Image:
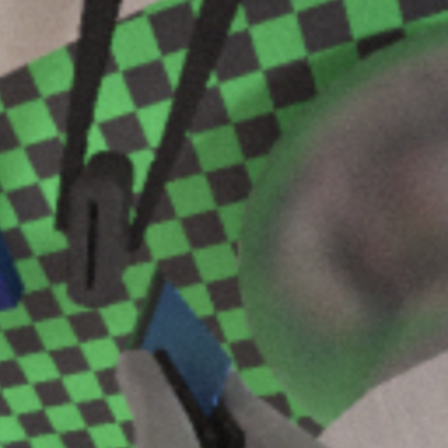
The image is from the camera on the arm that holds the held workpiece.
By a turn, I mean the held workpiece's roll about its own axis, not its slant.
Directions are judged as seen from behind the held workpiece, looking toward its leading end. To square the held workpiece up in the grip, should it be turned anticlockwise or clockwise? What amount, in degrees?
16° anticlockwise

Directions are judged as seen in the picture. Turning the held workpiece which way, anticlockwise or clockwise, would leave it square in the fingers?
anticlockwise

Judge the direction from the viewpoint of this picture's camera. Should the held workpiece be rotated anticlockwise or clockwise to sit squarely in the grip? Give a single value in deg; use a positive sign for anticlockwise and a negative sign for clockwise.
16
